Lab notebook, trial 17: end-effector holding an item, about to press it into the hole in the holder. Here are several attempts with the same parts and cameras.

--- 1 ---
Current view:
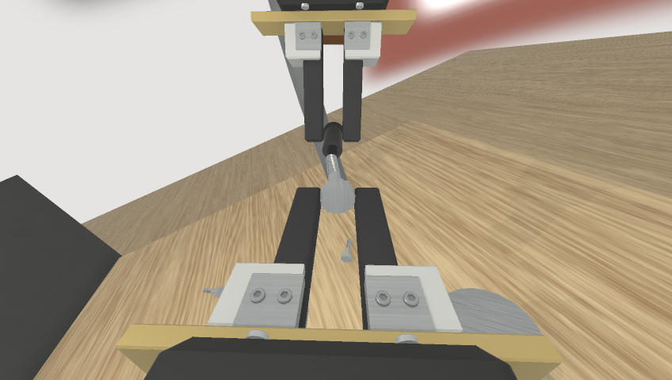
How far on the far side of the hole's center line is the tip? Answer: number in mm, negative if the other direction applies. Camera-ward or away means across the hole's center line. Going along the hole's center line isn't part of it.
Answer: +0.1
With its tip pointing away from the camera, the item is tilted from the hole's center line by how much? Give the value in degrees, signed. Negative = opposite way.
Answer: +1
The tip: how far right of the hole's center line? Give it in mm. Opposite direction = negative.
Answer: -0.3

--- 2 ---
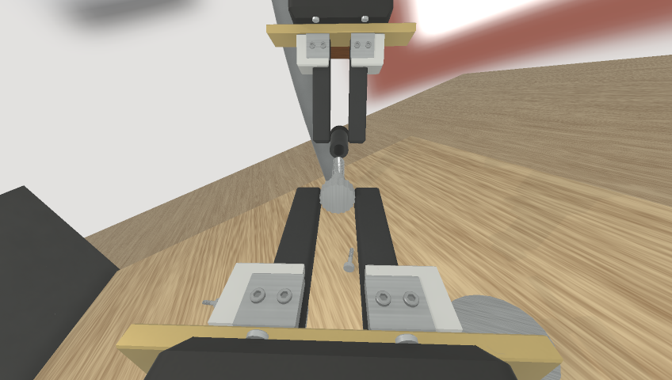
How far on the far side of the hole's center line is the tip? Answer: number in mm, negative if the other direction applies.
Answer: 0.0
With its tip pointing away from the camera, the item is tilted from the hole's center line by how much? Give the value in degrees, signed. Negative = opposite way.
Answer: 0
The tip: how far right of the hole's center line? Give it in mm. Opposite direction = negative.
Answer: 0.0
